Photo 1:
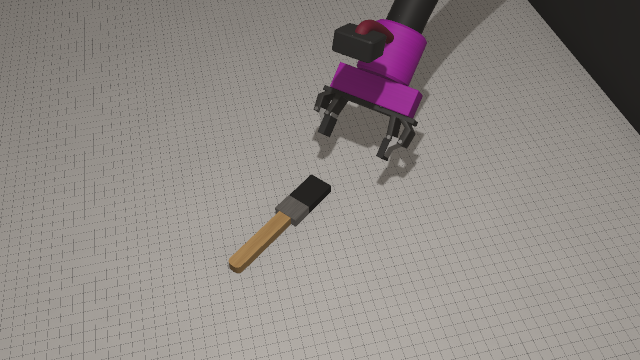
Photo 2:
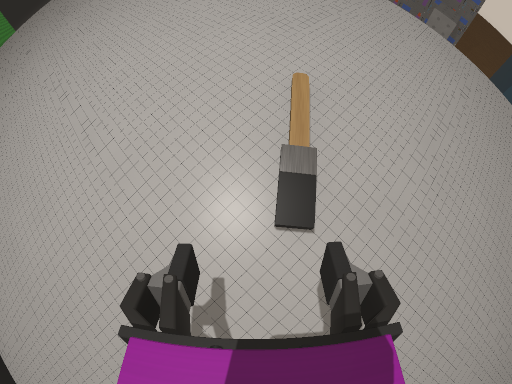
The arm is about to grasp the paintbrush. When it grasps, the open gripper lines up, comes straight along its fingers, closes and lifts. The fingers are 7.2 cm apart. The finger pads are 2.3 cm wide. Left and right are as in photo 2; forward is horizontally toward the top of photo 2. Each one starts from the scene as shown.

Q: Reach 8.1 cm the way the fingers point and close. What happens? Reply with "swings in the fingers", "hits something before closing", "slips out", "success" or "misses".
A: hits something before closing

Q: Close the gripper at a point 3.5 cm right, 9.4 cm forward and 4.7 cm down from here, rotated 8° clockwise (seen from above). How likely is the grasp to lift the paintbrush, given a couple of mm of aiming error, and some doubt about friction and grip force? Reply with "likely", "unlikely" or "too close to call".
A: likely

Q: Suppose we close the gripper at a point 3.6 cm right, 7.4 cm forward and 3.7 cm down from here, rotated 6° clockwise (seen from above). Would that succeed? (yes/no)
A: no

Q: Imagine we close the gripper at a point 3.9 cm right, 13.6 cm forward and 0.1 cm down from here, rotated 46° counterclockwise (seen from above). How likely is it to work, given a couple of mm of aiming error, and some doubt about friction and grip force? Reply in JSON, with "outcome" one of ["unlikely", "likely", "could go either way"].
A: {"outcome": "unlikely"}

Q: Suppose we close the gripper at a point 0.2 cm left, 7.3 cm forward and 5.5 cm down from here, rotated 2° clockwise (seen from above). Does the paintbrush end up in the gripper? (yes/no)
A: no

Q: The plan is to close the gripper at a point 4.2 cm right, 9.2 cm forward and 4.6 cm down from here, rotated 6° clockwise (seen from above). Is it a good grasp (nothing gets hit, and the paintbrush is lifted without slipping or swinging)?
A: Yes

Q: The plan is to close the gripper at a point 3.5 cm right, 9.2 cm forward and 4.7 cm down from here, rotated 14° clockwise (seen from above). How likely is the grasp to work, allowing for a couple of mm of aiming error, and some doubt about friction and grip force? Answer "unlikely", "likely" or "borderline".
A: likely

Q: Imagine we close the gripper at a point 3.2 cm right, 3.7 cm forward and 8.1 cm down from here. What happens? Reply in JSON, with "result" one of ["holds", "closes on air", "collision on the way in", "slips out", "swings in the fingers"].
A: {"result": "collision on the way in"}
